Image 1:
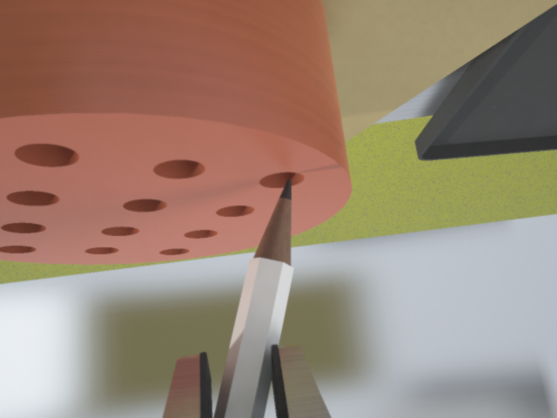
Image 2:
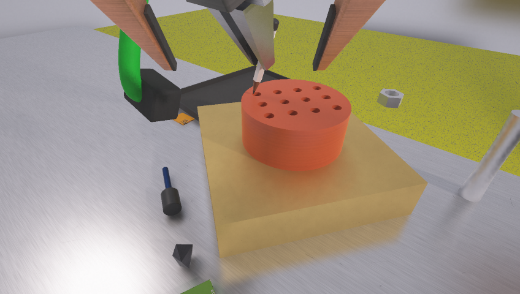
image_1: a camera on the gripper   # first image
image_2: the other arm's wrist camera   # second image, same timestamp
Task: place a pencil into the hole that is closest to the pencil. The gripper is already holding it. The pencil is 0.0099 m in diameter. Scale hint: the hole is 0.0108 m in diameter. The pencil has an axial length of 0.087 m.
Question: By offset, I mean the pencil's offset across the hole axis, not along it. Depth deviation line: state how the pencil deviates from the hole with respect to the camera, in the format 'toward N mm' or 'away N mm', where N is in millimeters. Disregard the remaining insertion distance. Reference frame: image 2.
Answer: toward 2 mm
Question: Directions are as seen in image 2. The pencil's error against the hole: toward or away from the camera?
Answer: Toward
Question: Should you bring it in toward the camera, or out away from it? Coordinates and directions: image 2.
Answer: Out away from it
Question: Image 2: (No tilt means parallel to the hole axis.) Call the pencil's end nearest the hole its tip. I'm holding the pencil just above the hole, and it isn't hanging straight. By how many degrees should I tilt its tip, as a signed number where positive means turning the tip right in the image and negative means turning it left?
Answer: 13°
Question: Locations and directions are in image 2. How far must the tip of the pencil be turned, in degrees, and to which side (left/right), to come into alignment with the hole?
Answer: 13 degrees, right
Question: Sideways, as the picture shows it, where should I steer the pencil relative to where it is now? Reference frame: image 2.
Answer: Further right
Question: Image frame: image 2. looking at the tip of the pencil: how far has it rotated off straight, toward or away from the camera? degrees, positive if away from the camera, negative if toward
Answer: +12°
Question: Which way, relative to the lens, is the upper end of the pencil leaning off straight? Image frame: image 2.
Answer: Toward the lens
